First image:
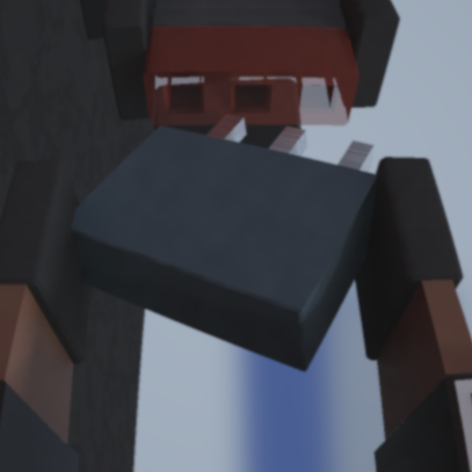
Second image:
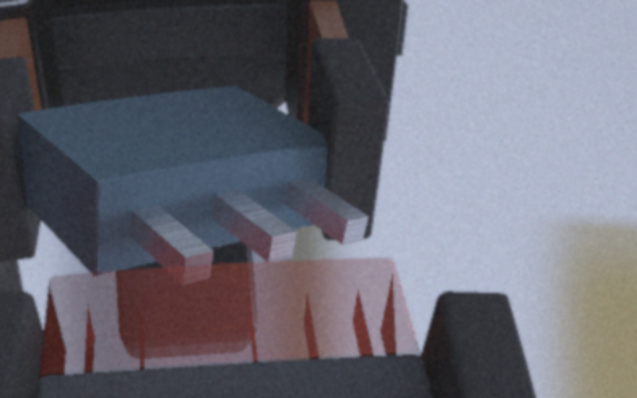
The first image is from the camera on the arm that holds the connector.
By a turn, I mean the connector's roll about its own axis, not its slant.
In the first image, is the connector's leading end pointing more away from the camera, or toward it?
Away

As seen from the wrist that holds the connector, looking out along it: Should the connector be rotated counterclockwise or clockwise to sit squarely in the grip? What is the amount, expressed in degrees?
Clockwise, 9.3 degrees

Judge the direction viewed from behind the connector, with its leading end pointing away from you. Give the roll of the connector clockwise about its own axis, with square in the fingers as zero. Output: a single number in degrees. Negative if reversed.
-9.3
